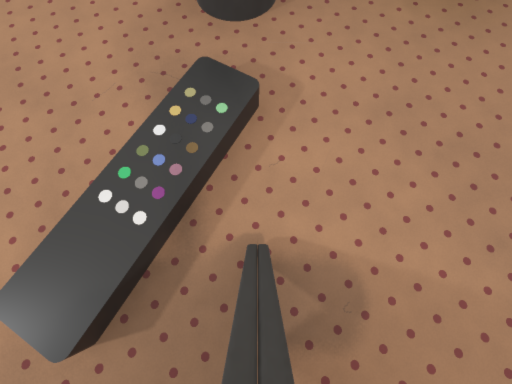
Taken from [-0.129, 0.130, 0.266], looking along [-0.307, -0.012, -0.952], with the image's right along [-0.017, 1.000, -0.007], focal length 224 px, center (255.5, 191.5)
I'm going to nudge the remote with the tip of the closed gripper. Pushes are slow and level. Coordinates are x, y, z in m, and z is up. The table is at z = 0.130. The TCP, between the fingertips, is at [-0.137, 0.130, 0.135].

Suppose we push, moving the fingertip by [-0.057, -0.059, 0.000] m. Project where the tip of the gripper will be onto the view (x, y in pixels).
[168, 156]

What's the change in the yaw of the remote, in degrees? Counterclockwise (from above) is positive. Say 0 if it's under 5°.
21

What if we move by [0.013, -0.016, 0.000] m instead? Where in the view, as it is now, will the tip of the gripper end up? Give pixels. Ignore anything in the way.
[228, 272]

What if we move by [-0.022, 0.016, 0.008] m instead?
[287, 207]
